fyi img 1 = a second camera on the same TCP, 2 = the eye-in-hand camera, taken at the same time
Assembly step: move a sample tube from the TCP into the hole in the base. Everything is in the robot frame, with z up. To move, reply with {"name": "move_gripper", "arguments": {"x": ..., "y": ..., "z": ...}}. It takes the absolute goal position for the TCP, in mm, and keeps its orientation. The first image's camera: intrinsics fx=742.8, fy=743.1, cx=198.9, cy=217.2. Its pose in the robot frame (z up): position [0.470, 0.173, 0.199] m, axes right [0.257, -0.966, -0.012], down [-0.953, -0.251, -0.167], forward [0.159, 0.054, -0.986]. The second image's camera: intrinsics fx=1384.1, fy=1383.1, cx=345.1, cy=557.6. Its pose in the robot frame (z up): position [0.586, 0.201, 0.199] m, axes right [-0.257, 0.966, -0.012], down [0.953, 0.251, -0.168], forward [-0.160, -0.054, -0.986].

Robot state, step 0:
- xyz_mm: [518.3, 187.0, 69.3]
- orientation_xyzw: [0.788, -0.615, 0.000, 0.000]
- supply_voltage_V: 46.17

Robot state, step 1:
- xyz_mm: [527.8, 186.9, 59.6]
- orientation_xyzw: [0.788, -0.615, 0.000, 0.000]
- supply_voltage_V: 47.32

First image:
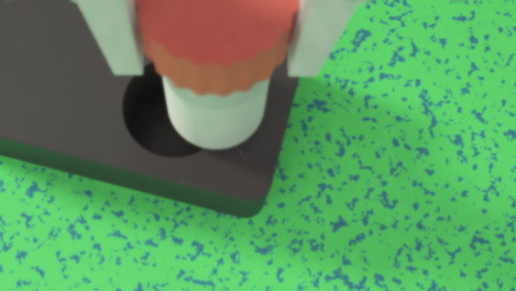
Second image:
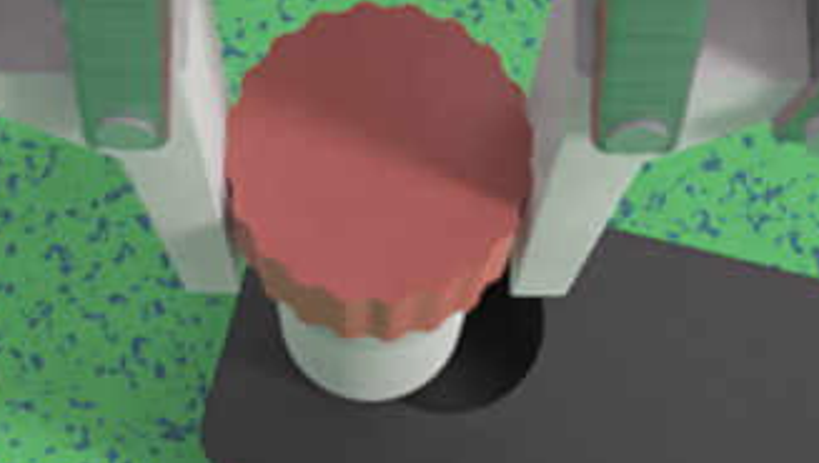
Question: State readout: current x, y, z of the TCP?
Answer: [527.8, 186.9, 59.6]
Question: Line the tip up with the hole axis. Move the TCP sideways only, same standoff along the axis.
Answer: {"name": "move_gripper", "arguments": {"x": 525.3, "y": 196.7, "z": 59.6}}
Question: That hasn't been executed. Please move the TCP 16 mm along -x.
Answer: {"name": "move_gripper", "arguments": {"x": 511.8, "y": 186.9, "z": 59.6}}
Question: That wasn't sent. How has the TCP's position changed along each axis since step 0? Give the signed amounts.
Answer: [9.5, -0.1, -9.7]
